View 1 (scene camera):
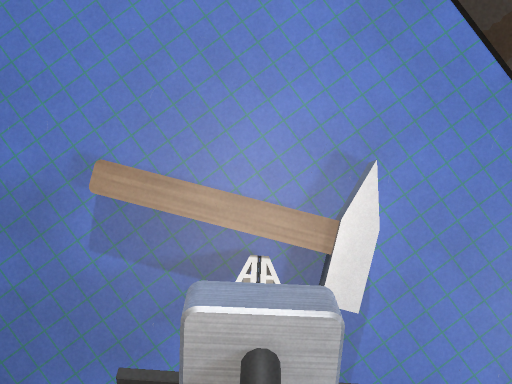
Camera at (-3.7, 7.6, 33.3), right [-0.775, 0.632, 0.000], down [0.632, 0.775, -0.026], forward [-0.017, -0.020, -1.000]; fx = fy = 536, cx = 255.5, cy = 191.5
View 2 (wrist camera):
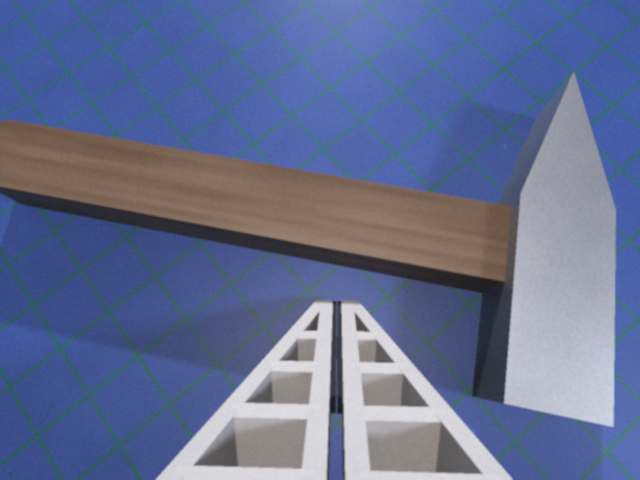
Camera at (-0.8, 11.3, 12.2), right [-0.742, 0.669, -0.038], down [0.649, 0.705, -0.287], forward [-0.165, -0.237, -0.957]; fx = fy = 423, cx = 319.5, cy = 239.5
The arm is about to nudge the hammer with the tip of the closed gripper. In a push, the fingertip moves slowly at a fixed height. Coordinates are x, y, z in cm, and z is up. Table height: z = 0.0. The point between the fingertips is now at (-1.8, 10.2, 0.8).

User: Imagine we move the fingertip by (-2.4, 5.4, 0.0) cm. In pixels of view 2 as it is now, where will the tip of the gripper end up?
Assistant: (553, 404)

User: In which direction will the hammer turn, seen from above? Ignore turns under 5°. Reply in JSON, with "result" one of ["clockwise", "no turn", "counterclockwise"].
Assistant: {"result": "counterclockwise"}
